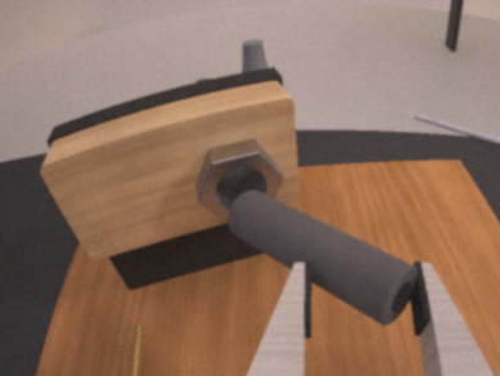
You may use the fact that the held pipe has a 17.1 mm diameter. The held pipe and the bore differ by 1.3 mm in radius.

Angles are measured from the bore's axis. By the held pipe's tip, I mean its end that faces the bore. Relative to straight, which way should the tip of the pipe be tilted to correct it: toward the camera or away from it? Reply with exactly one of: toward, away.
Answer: toward
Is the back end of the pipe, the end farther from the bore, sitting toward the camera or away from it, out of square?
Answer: Toward the camera
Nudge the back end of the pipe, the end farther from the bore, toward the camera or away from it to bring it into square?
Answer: Away from it
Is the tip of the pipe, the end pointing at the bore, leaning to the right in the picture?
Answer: No
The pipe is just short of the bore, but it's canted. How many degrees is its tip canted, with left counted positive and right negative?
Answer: +29°
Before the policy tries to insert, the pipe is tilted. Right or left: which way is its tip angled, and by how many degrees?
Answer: Left, 29 degrees
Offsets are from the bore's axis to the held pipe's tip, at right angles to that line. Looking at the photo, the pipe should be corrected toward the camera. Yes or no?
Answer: Yes
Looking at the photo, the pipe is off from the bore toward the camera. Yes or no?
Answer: No
